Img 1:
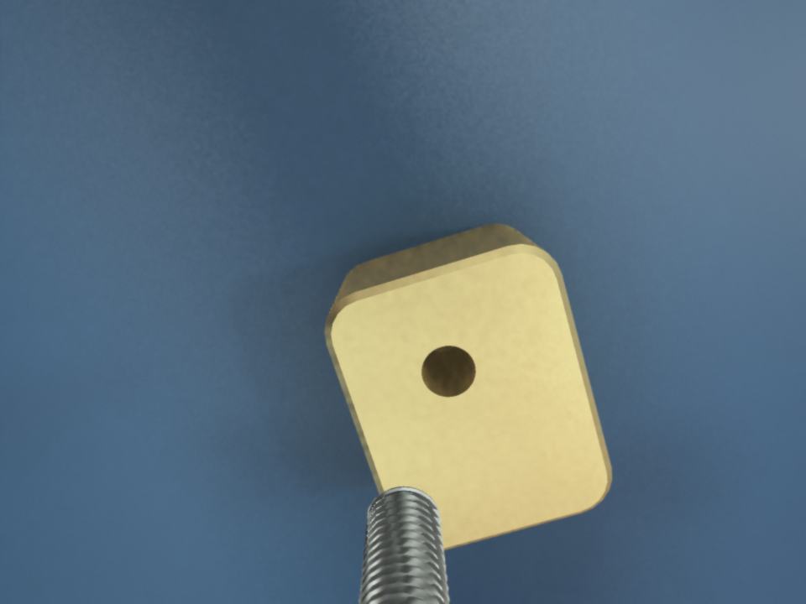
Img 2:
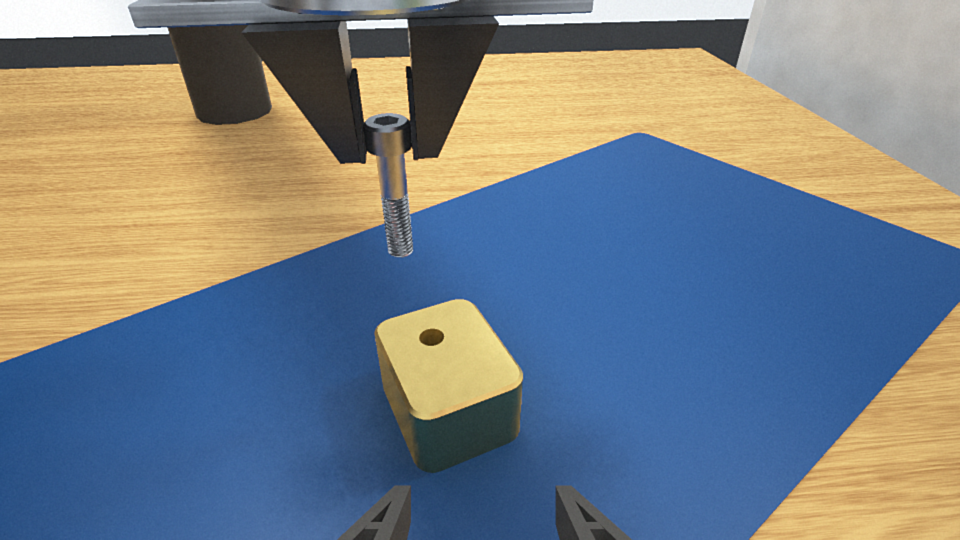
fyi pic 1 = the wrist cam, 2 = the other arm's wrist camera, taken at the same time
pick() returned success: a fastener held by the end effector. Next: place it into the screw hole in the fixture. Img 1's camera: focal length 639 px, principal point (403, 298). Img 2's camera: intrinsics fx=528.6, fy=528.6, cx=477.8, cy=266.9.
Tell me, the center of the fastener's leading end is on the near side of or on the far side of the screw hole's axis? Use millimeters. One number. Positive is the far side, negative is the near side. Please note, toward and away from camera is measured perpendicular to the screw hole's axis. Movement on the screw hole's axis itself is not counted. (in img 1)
+2
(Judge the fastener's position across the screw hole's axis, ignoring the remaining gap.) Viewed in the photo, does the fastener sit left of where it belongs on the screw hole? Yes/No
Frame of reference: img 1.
Yes
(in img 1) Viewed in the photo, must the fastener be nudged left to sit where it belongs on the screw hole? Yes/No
No
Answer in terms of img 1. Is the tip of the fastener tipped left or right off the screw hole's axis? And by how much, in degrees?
0°
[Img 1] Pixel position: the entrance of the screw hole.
(448, 371)
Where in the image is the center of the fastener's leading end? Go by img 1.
(403, 517)
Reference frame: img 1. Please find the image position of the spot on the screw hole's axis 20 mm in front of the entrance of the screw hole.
(456, 410)
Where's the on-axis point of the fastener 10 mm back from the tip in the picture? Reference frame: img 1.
(403, 566)
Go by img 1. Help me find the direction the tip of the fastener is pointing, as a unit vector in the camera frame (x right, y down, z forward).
[0.00, -0.24, 0.97]
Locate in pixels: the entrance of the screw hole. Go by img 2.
(431, 337)
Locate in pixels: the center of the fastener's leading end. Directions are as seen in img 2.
(400, 250)
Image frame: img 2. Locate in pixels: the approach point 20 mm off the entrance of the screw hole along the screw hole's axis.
(428, 302)
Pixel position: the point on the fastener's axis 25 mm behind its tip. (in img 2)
(394, 193)
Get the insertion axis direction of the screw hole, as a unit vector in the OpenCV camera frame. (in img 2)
[0.01, 0.81, 0.59]
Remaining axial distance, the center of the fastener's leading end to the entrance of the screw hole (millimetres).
49 mm
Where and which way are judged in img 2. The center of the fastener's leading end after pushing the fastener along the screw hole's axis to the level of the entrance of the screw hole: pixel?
(411, 343)
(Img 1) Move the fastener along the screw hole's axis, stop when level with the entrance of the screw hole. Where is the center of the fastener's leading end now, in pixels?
(403, 383)
